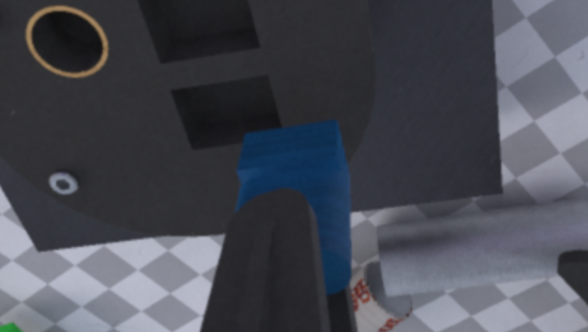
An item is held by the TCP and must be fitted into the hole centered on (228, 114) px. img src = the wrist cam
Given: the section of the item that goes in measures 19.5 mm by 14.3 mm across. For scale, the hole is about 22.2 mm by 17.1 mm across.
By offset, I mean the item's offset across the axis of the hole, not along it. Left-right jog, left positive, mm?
16.2 mm

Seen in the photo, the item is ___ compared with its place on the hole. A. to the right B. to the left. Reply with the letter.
A

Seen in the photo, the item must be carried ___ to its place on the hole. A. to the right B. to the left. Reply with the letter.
B

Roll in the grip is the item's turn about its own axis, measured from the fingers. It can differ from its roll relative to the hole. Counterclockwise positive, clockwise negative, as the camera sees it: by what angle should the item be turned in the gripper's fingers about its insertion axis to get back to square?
10°

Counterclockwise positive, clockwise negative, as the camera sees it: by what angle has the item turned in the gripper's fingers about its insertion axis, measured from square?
-10°
